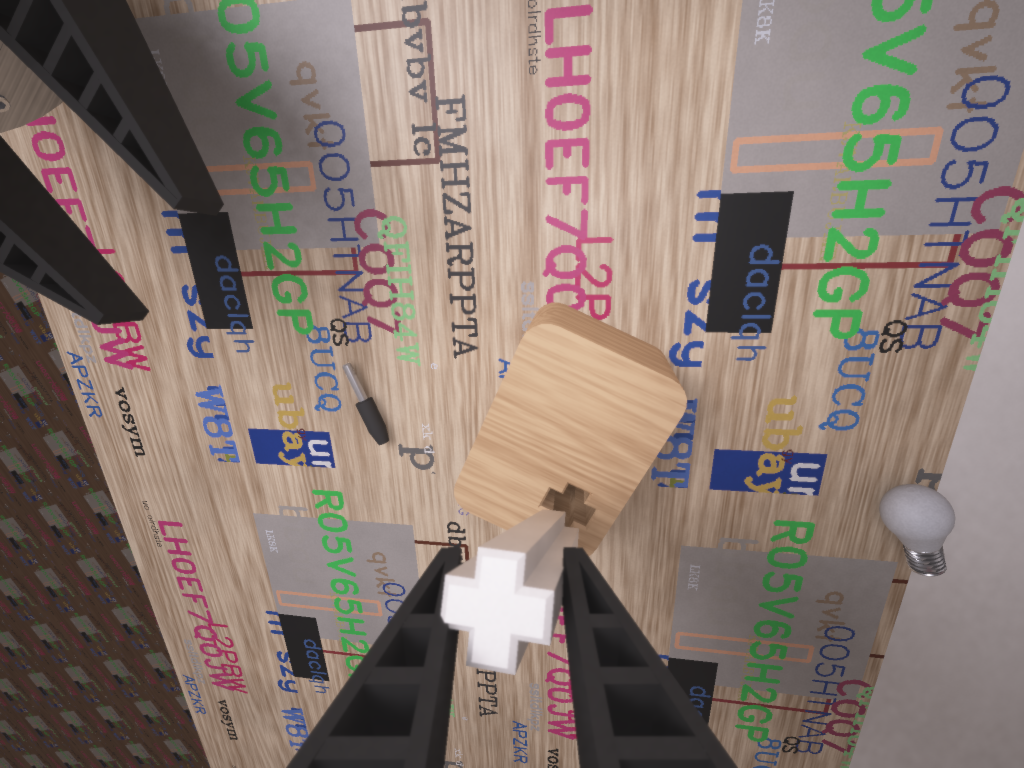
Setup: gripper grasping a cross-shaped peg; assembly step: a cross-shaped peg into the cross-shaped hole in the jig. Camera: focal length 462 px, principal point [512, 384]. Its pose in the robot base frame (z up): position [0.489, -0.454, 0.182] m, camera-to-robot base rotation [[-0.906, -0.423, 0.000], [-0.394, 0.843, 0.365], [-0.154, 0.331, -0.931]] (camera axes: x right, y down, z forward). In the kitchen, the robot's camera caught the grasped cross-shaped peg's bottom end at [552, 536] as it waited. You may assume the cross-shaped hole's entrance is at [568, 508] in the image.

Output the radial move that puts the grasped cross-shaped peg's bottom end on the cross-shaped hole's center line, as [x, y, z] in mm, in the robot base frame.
[-3.1, -4.4, 0.0]
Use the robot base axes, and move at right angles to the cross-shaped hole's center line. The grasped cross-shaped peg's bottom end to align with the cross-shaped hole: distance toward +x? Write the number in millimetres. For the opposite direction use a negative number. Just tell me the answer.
-3.1
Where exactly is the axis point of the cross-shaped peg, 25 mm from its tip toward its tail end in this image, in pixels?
[543, 547]
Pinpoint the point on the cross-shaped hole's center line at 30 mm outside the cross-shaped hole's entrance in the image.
[564, 567]
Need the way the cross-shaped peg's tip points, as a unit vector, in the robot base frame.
[-0.25, 0.44, -0.86]
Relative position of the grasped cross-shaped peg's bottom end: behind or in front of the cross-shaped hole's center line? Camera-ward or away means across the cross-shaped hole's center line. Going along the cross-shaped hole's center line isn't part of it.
Behind
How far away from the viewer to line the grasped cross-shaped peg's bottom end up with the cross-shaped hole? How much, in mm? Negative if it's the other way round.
-3.0
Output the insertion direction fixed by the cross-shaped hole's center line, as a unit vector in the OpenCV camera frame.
[0.15, -0.33, 0.93]
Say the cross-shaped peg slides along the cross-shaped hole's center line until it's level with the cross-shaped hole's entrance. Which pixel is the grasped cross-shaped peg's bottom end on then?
[555, 514]
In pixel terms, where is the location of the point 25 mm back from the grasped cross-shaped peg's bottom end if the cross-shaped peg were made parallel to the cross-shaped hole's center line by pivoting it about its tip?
[546, 592]
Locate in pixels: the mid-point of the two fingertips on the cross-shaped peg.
[511, 570]
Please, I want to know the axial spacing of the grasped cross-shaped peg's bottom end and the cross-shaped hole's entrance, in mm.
12.6
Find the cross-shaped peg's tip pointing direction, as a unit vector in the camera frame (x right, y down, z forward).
[0.18, 0.19, 0.96]
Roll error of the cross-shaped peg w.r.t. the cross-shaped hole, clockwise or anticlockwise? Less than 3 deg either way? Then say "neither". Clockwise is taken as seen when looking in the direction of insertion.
Anticlockwise
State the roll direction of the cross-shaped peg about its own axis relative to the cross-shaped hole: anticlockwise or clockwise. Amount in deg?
23 deg anticlockwise
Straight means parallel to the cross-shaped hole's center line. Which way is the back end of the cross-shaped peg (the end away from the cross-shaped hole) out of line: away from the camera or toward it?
Toward it
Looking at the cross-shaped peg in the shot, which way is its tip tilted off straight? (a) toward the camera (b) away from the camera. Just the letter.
b
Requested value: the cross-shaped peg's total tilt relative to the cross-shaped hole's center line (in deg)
30
